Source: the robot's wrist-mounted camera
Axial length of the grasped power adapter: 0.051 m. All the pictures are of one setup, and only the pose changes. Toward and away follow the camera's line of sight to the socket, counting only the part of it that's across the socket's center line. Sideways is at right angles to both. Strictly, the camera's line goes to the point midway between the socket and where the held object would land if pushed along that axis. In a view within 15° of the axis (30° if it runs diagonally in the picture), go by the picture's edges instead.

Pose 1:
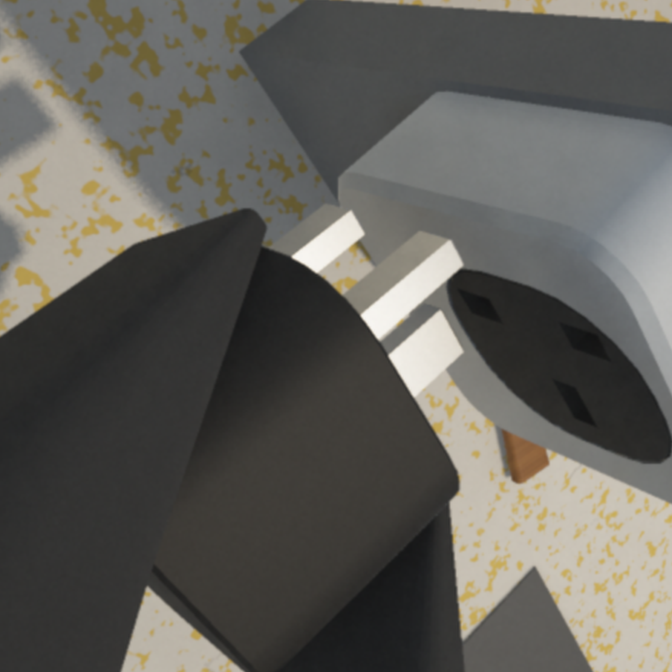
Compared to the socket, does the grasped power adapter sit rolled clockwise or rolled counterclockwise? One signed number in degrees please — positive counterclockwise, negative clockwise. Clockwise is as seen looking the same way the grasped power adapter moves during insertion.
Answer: 0
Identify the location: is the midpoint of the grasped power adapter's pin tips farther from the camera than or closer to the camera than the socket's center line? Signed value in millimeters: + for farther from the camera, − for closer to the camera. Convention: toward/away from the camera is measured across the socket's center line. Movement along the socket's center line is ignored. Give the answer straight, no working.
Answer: -2.5
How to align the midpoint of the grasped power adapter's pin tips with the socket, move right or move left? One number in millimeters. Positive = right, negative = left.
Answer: 21.6
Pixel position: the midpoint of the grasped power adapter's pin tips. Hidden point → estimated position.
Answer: (423, 285)
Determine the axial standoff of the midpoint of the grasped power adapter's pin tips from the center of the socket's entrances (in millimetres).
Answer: 5.7 mm

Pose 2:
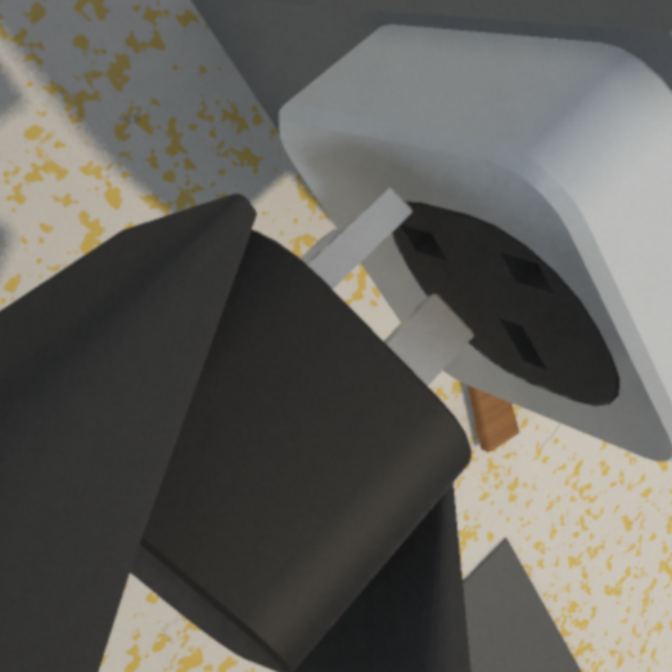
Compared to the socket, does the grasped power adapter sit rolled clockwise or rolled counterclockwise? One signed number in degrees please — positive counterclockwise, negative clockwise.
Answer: 26
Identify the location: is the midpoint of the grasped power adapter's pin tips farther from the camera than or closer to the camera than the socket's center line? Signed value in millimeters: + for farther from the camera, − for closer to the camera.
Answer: 1.3
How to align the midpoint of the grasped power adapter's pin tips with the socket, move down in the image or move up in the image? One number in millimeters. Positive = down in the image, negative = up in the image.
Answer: 11.7
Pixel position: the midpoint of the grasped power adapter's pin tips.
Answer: (414, 275)
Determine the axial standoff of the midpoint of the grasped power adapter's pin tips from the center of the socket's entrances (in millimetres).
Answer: 5.4 mm

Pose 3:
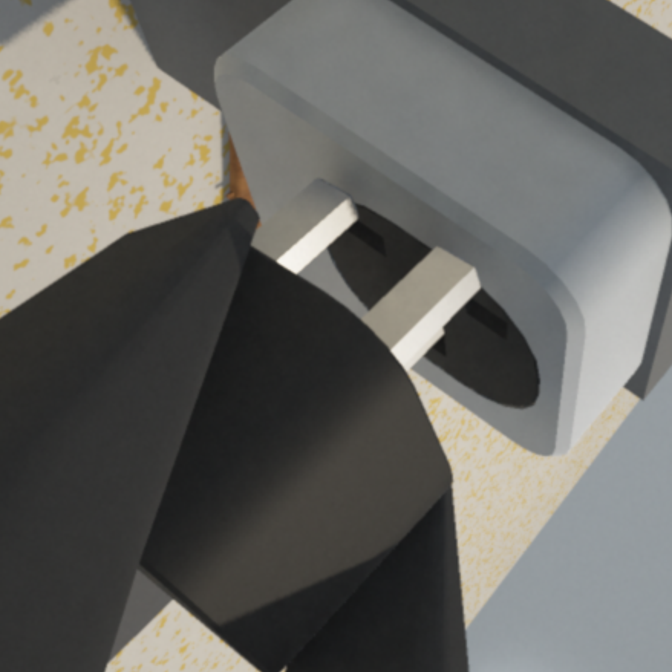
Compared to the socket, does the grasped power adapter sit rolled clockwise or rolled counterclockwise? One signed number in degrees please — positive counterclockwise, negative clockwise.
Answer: 13
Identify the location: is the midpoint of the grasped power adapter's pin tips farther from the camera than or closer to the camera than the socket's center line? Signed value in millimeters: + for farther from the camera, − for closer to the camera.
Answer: -11.2
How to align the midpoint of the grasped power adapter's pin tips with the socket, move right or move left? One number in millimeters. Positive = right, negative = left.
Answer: 4.6
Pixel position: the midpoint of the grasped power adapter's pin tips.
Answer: (417, 275)
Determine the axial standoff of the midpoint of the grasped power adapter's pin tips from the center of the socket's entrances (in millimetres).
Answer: 1.8 mm

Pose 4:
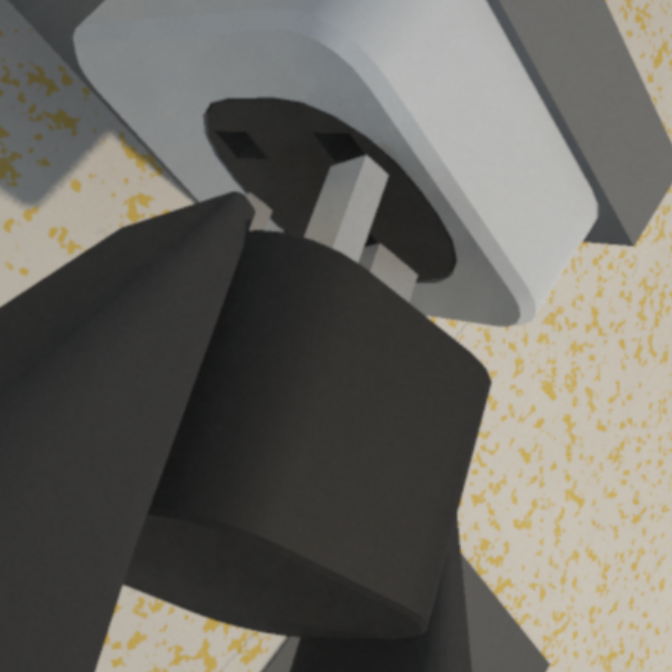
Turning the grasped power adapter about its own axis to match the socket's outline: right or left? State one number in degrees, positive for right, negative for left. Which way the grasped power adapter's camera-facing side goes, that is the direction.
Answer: 6
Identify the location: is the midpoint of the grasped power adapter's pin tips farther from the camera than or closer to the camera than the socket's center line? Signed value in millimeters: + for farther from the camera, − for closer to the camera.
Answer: -8.4
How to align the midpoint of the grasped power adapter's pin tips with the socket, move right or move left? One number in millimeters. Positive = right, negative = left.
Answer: -5.1
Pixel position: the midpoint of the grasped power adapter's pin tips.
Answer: (352, 228)
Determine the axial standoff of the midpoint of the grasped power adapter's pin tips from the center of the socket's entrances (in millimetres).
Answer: 5.7 mm

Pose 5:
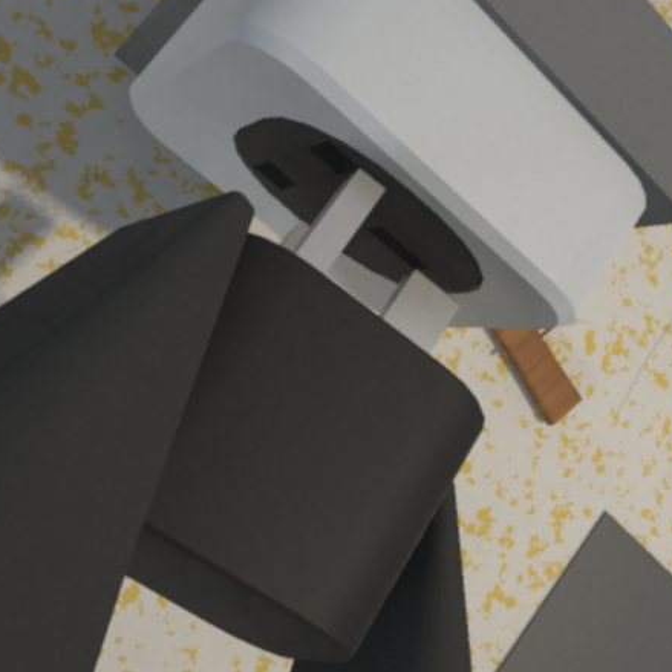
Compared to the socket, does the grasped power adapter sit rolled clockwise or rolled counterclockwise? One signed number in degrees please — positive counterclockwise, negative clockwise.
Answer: 9
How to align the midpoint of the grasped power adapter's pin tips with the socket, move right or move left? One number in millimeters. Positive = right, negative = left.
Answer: -6.9
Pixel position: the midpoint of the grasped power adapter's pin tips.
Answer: (391, 255)
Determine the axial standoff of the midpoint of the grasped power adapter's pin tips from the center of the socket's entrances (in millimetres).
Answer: 2.7 mm

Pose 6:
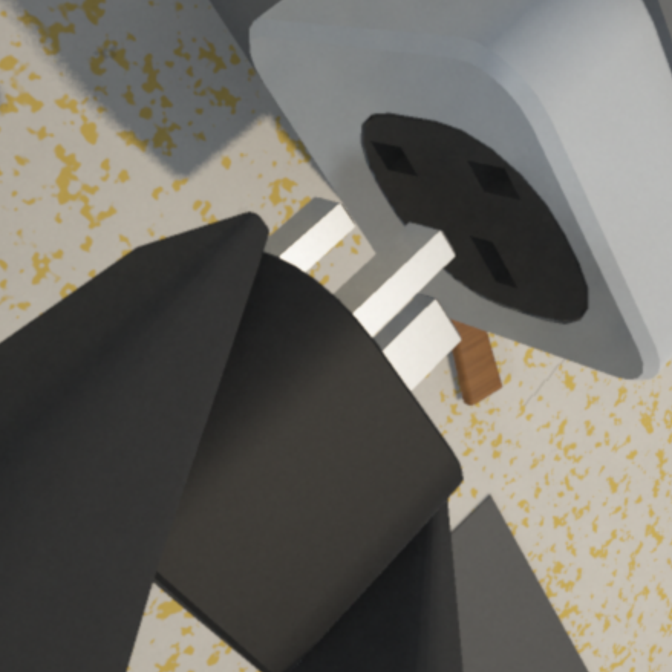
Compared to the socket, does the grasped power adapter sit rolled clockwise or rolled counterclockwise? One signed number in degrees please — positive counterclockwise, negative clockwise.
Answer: 0
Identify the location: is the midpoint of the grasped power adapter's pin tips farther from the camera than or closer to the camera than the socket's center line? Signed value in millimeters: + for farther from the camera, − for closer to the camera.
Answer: 0.0
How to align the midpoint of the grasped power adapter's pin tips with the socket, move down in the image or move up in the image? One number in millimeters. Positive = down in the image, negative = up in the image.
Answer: 0.0
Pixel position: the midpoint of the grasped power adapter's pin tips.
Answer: (417, 275)
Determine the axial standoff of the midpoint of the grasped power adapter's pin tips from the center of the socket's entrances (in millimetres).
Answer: 11.5 mm

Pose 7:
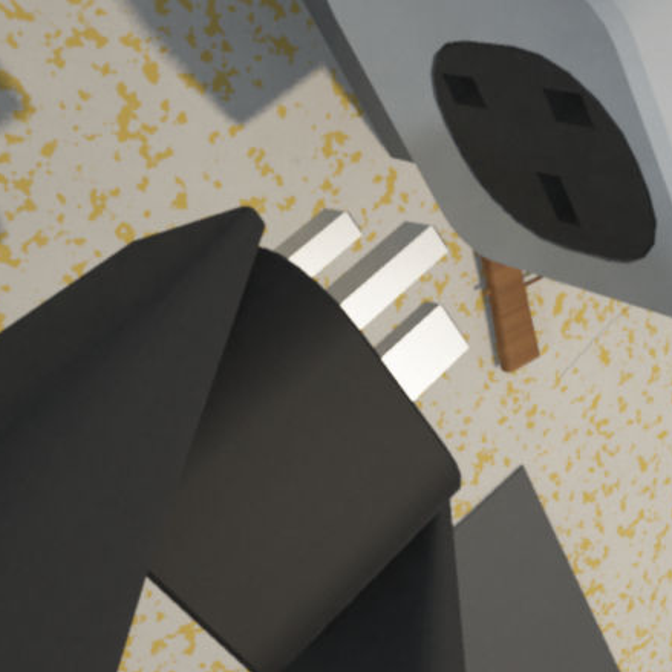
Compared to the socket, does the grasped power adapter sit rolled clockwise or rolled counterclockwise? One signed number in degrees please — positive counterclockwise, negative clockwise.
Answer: 7
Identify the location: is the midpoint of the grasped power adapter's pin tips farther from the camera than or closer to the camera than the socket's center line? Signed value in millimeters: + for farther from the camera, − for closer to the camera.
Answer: 5.2
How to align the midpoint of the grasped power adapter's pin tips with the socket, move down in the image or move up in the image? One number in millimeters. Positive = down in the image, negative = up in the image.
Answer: -2.0
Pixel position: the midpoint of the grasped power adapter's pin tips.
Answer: (422, 281)
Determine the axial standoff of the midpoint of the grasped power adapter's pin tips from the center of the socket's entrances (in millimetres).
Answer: 23.9 mm

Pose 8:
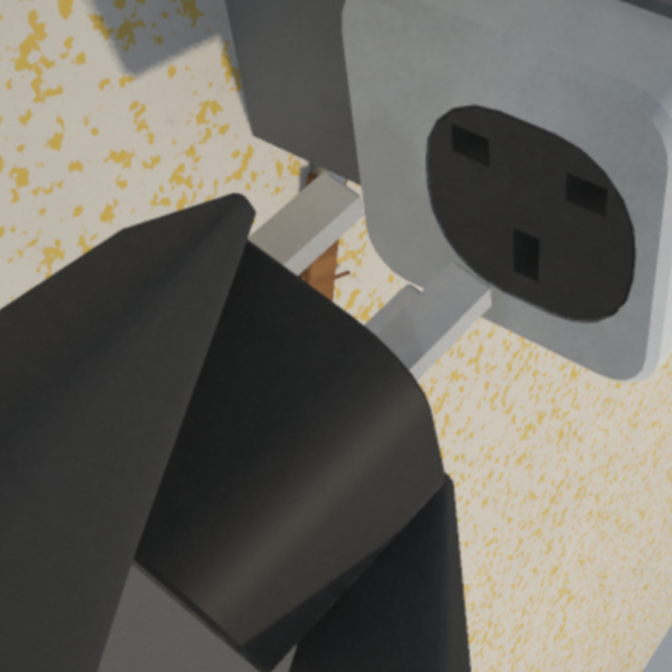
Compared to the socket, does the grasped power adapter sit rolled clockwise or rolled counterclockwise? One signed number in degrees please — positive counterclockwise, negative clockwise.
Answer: -10
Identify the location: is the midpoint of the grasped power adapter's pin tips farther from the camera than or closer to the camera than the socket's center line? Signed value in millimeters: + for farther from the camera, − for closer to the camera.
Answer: -9.1
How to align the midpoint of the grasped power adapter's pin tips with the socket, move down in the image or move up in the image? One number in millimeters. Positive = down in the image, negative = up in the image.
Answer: 3.7
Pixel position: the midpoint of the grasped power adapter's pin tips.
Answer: (417, 275)
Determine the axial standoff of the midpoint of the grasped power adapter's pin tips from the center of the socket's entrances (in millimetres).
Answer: 30.1 mm
